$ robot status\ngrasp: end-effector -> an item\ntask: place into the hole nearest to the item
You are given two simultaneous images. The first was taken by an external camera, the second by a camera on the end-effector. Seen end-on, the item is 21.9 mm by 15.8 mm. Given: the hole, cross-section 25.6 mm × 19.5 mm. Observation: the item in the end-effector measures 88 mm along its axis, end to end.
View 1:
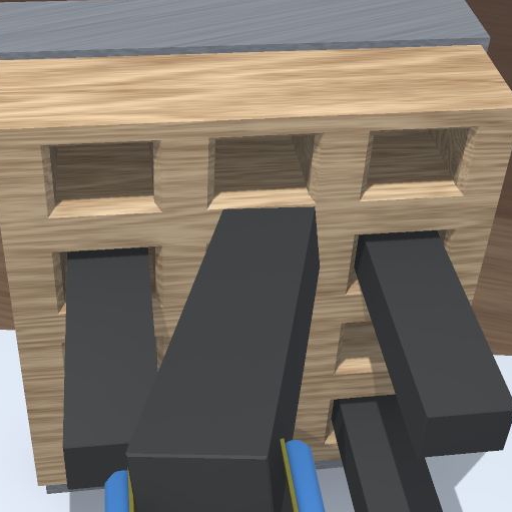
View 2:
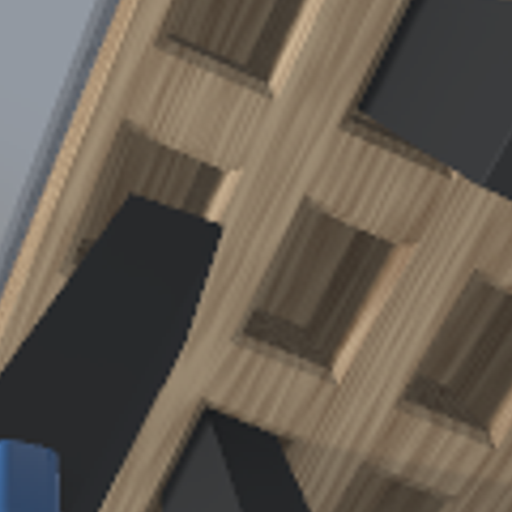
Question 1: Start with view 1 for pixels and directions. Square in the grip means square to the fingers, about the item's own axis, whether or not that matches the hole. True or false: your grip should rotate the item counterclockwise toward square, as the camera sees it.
True

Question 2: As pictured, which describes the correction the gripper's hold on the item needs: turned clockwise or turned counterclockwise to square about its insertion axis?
It needs to be turned counterclockwise.

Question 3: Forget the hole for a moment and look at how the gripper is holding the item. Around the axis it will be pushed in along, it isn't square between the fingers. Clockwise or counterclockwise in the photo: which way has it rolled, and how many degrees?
clockwise, 2 degrees

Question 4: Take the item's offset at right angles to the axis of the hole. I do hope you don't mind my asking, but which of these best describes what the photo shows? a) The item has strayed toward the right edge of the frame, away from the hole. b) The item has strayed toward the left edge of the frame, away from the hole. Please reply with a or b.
b

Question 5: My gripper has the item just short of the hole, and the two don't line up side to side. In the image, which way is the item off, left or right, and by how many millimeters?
Left, 2.0 mm

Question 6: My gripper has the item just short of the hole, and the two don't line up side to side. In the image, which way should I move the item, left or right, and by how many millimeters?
Right, 2.0 mm

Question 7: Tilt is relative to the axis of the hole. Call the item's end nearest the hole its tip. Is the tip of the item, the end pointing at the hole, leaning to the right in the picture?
Yes

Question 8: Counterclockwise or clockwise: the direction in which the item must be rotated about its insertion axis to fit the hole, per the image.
clockwise

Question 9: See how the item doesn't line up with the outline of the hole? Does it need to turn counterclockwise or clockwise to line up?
clockwise

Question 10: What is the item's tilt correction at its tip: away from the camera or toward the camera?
The tip needs 18° toward the camera.
